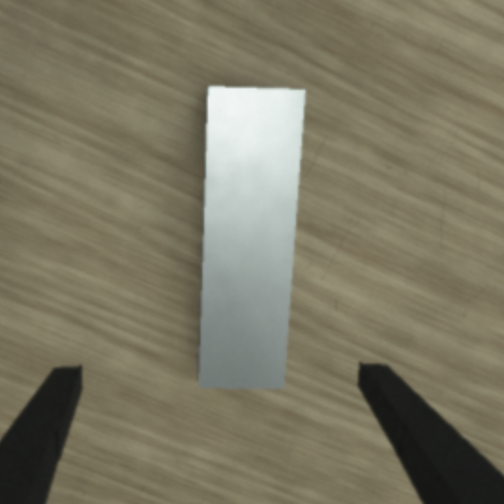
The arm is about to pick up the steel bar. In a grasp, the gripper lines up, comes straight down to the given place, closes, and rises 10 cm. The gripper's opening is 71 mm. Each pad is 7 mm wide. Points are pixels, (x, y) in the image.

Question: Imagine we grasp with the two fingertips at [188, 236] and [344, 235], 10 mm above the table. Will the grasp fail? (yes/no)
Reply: no
